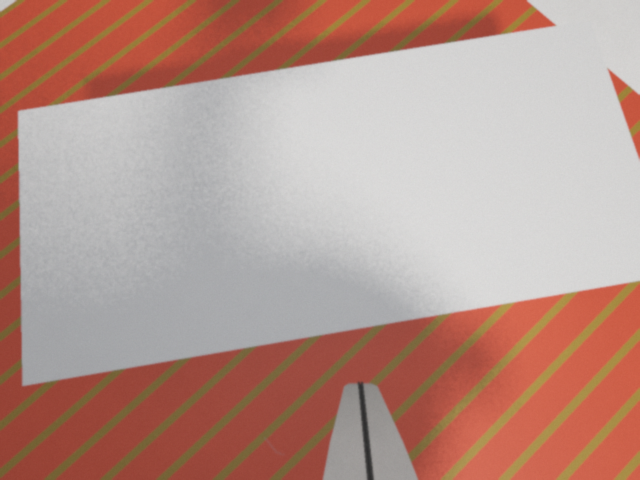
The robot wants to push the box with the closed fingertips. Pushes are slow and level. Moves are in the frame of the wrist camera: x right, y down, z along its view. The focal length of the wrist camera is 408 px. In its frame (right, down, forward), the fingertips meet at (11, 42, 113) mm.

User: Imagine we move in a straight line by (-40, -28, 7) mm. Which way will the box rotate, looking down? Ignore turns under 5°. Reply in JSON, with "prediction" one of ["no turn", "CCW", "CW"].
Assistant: {"prediction": "CW"}

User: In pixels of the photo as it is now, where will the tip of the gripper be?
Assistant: (221, 287)

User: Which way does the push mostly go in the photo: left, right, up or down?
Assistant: left

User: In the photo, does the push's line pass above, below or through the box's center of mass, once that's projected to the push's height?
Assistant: Below it

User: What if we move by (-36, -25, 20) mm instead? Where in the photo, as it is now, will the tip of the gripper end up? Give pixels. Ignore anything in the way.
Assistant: (243, 292)
